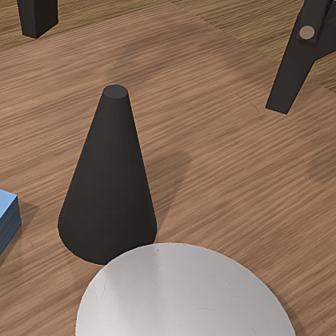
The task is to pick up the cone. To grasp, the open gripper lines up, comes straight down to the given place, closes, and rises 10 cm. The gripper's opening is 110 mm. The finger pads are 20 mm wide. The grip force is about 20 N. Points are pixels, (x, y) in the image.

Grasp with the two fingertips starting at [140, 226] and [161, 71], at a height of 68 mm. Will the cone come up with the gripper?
No.
